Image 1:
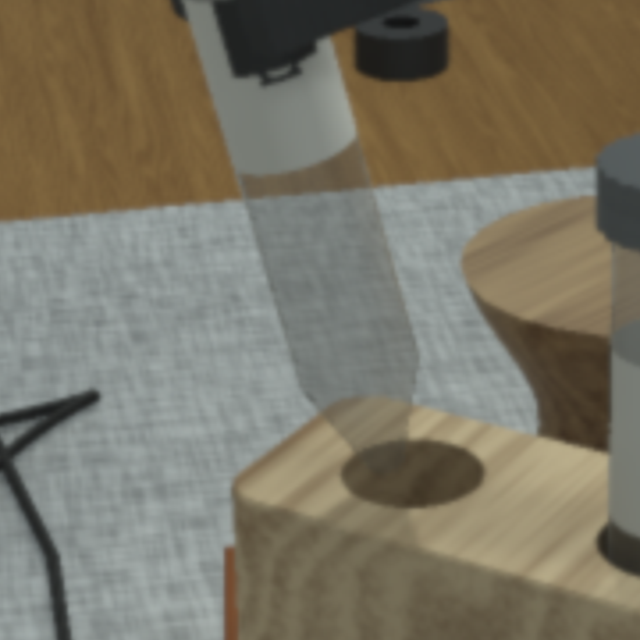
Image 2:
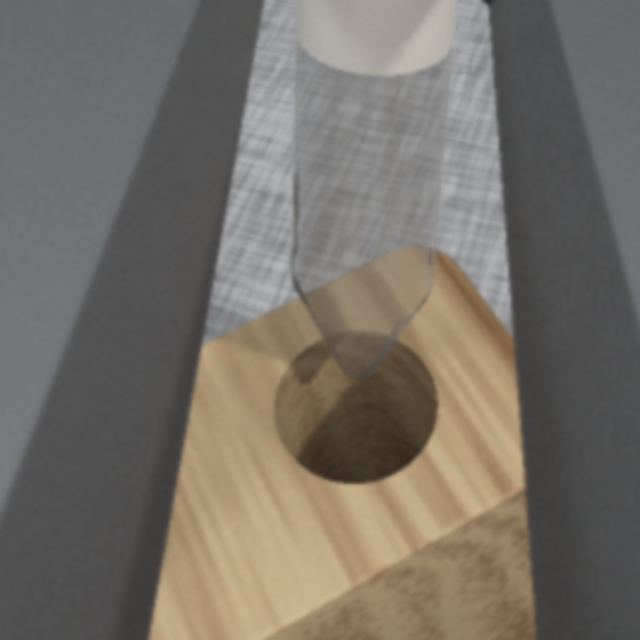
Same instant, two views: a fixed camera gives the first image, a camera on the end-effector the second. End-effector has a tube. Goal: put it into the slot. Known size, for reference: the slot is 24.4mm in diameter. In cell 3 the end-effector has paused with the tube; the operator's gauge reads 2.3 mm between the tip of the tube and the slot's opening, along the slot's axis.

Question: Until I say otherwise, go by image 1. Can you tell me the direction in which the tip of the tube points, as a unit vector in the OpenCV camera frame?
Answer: [0.25, 0.89, 0.37]
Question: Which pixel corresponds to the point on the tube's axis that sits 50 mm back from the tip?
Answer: (309, 198)
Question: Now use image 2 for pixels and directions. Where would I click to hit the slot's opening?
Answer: (355, 403)
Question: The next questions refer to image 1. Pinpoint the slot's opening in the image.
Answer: (412, 472)
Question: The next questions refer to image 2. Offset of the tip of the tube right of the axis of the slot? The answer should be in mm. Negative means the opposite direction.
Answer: 1.1
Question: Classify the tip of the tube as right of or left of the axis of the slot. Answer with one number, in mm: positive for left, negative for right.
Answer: -1.1
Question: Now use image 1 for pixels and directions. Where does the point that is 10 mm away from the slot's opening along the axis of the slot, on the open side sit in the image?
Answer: (411, 419)
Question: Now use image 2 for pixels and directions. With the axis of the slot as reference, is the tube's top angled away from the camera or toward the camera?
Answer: Away
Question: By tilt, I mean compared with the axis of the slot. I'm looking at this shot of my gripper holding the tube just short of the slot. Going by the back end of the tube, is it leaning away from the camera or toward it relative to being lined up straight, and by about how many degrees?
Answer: Away from the camera, 10.0°
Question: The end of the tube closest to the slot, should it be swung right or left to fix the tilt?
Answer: It should be swung right.
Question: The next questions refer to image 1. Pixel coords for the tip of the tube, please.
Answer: (387, 466)
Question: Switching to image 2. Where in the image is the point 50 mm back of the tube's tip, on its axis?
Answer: (371, 89)
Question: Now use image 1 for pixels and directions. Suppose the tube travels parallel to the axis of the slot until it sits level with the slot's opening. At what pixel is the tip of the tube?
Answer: (387, 478)
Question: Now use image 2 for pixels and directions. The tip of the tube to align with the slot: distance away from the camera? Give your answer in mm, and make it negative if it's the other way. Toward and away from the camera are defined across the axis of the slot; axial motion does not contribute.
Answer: -4.5
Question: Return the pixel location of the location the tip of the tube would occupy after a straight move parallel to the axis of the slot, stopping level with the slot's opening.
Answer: (358, 375)
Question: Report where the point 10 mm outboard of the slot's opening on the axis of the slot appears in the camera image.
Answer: (349, 365)
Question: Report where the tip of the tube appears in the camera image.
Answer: (357, 366)
